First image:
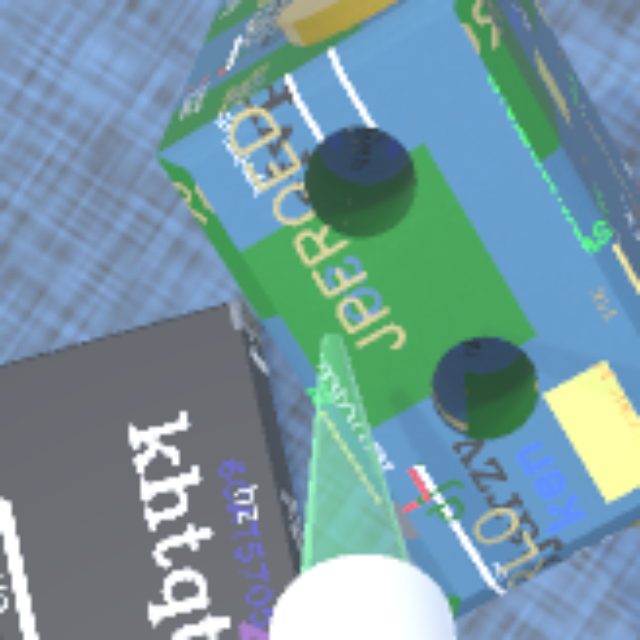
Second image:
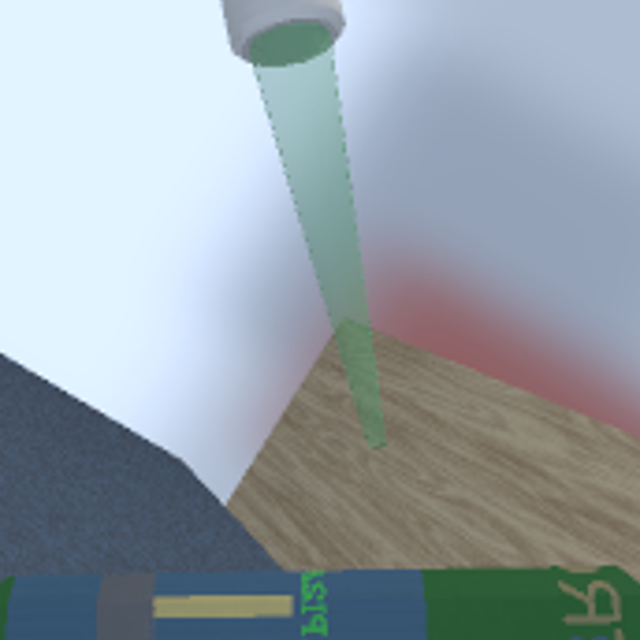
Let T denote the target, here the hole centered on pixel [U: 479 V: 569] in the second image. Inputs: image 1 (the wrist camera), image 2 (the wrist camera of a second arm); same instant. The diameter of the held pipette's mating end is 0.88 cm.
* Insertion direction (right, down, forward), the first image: [0.00, -0.47, 0.89]

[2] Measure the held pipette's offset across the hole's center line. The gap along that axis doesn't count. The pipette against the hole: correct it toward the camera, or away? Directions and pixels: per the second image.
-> toward the camera

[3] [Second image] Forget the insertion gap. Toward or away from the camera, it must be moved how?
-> Toward the camera
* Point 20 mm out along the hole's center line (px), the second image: (465, 340)
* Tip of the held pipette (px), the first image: (332, 342)
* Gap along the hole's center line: 11.4 mm
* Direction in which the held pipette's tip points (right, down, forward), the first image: [-0.08, -0.60, 0.80]
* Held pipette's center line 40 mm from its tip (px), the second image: (295, 70)
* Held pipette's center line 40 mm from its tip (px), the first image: (358, 600)
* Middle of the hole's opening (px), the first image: (360, 182)

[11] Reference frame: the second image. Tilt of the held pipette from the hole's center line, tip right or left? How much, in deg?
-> Right, 10 deg
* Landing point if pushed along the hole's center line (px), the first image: (337, 303)
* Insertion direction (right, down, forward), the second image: [0.02, 0.96, -0.28]
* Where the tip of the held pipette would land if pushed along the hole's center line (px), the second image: (382, 571)
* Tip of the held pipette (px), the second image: (377, 447)
